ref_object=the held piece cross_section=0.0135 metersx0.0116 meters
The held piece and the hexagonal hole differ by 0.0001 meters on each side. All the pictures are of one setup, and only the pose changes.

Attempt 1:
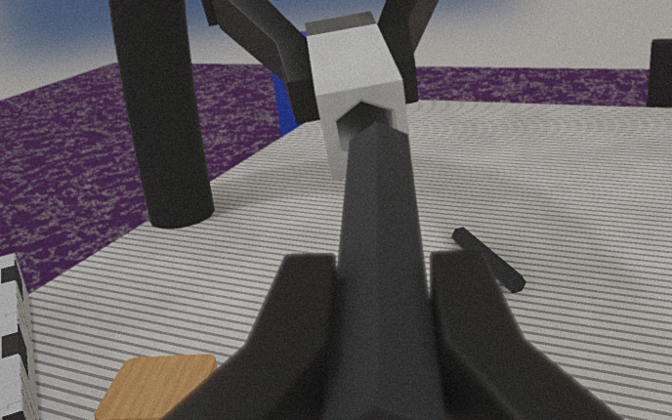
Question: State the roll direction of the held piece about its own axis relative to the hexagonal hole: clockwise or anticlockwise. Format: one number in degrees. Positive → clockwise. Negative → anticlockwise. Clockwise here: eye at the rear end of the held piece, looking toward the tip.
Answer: 1.6
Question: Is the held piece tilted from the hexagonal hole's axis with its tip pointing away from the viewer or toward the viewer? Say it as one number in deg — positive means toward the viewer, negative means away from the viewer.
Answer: -6.9
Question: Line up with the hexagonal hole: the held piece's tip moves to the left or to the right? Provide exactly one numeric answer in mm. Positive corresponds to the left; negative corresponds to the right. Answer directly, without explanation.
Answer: 1.6
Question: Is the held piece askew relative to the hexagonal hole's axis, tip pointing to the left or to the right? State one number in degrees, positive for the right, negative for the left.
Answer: 5.5
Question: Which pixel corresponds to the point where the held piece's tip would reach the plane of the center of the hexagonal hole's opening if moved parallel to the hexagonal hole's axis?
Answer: (373, 130)
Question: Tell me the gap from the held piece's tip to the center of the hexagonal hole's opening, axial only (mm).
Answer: 10.9 mm

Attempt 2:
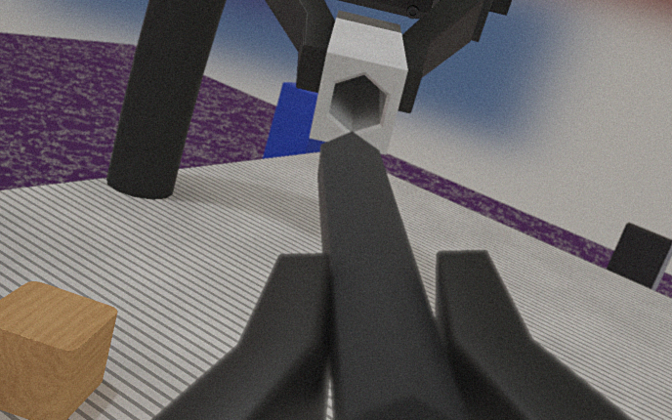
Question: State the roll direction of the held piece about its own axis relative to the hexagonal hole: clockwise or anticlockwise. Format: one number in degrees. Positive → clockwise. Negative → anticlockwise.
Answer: -5.3
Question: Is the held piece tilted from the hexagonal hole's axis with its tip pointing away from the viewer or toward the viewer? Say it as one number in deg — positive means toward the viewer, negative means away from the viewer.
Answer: -2.6
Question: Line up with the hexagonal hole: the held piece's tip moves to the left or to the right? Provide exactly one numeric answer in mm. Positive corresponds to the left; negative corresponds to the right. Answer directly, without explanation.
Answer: -1.0
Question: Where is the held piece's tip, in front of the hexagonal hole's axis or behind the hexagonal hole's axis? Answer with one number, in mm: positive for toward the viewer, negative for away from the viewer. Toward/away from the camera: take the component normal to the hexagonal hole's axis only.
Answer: -5.7
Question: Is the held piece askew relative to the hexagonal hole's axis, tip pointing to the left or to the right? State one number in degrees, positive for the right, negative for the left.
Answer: -5.3
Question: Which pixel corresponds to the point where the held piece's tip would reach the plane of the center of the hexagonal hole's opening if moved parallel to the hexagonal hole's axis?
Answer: (351, 128)
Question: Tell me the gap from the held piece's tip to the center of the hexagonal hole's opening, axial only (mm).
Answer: 21.4 mm
